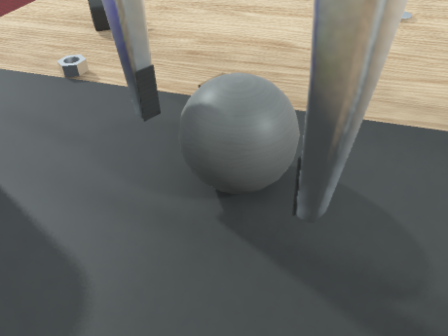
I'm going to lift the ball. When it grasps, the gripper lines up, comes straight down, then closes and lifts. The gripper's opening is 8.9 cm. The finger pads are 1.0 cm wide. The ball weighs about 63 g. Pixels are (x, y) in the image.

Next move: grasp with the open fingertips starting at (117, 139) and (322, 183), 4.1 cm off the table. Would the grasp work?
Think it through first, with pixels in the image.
Way in: clear.
Between the pads: nothing. They close 0.4 cm to the side of it.
Answer: No.
